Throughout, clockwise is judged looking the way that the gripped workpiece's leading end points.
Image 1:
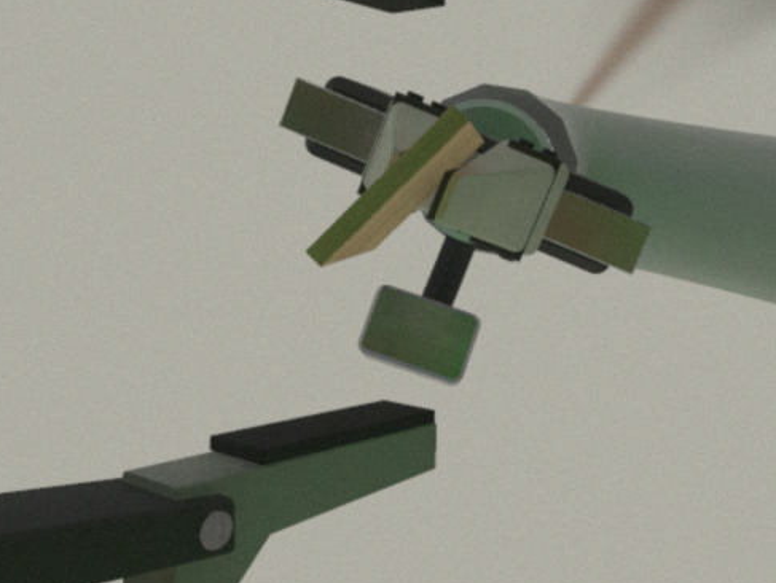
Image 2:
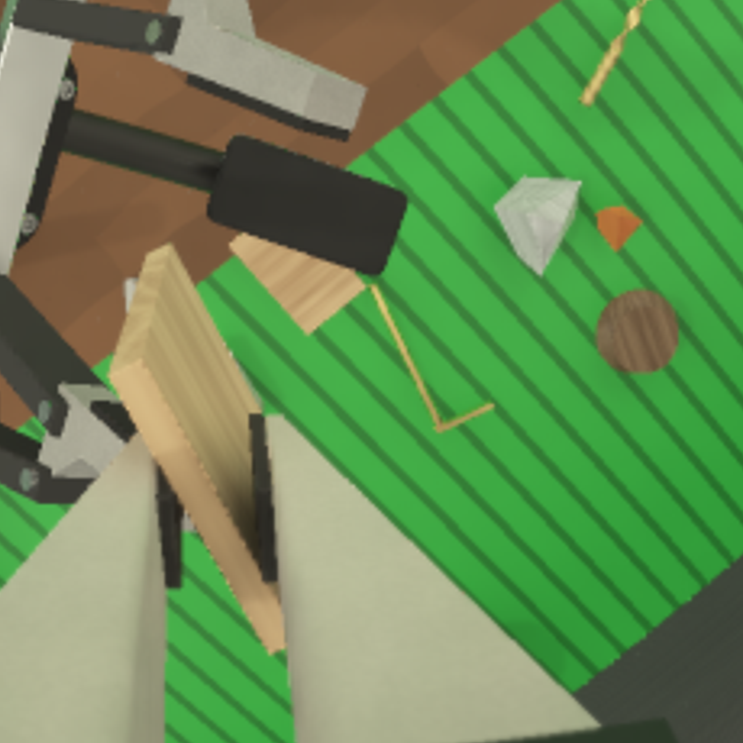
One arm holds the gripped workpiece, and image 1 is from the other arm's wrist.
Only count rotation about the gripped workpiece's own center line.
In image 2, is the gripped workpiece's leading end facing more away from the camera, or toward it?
Away
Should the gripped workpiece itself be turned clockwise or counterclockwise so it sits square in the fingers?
Clockwise
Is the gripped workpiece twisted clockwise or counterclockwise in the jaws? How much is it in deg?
23 deg counterclockwise
